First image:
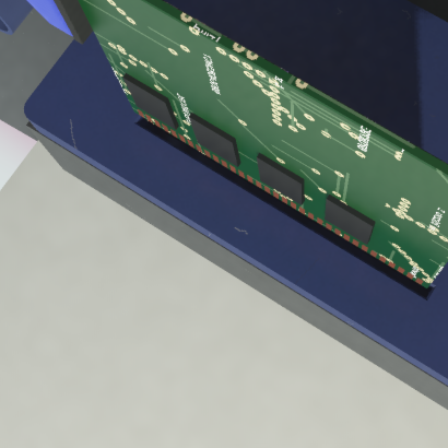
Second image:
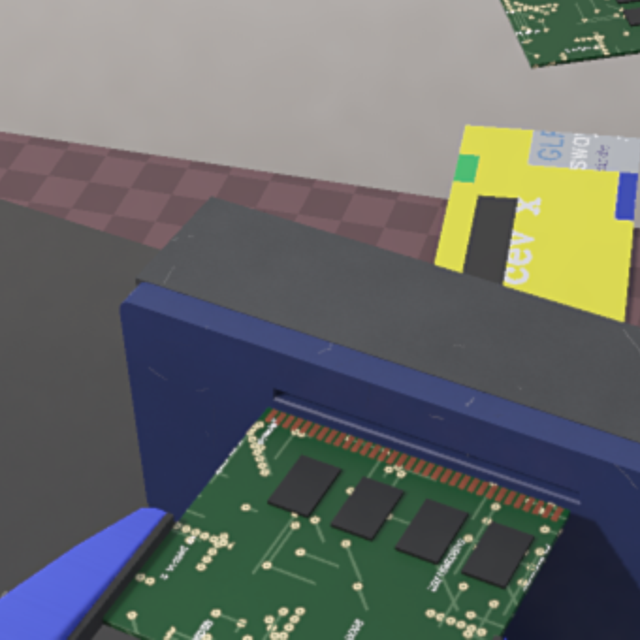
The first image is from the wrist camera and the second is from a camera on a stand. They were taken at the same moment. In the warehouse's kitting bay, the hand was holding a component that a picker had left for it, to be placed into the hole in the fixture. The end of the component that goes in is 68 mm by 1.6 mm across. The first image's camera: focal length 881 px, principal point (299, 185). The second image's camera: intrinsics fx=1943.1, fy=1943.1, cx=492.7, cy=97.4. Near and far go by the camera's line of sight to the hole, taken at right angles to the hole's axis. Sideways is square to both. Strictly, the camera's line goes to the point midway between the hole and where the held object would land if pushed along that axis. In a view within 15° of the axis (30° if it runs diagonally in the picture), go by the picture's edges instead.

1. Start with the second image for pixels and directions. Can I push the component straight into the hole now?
Yes. It's lined up and straight, so guide it straight in.
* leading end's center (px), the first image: (278, 194)
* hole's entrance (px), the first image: (280, 202)
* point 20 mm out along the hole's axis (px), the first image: (278, 171)
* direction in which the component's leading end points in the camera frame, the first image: [0.01, 0.29, 0.96]
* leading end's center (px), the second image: (415, 459)
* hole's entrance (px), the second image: (422, 444)
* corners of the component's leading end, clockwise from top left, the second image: (273, 408), (564, 507), (564, 513), (274, 413)
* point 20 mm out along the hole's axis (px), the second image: (376, 511)
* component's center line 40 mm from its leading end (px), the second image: (319, 601)
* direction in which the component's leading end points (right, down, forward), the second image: [0.42, -0.52, 0.74]
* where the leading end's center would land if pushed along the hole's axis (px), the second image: (424, 445)
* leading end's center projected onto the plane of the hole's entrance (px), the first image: (279, 200)
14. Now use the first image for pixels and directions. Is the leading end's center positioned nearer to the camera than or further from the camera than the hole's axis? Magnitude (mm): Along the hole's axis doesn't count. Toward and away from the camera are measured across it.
further, 0.4 mm
